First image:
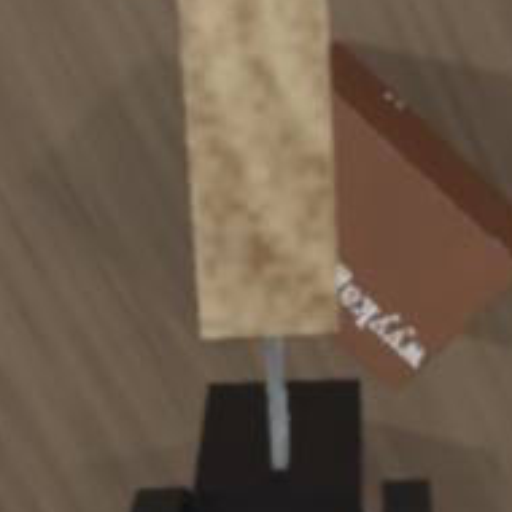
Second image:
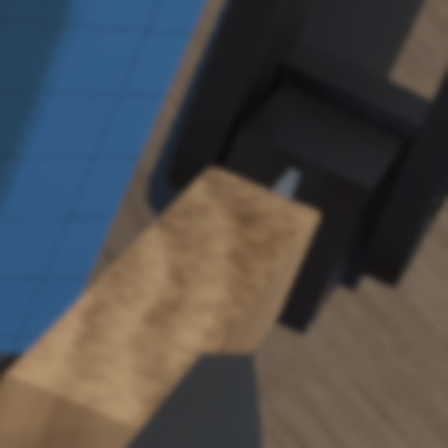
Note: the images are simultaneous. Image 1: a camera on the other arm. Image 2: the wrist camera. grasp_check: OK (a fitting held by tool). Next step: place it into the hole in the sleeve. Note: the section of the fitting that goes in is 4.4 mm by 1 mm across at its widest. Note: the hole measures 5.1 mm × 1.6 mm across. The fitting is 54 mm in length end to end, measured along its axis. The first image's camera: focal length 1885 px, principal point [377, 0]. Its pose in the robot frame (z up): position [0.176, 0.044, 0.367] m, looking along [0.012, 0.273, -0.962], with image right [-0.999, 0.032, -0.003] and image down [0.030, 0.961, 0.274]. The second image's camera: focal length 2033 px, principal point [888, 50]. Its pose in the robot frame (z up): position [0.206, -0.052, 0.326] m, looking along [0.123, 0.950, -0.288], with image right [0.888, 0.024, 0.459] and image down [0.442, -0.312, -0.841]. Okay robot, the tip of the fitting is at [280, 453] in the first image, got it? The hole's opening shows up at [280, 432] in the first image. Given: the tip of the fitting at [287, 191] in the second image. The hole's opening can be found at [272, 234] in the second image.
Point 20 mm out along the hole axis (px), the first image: [268, 201]
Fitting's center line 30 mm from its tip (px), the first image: [260, 87]
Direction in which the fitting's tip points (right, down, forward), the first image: [0.03, 0.95, 0.32]
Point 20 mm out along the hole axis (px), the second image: [200, 322]
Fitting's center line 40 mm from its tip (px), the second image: [125, 382]
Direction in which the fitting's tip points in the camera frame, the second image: [0.00, -0.27, 0.96]
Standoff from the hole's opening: 1.2 mm
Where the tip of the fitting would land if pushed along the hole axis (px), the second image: [290, 187]
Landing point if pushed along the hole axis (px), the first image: [281, 466]
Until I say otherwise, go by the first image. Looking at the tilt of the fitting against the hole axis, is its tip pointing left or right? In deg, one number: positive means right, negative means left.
0
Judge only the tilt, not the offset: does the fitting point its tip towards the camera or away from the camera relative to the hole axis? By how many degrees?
0°
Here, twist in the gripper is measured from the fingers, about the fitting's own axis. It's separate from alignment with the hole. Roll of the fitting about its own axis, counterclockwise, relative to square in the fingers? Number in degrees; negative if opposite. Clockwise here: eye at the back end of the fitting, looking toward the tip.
-26
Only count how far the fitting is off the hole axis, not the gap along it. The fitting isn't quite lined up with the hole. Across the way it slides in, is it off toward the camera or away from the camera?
toward
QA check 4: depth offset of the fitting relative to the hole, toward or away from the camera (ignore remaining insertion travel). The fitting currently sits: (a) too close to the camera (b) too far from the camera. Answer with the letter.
a
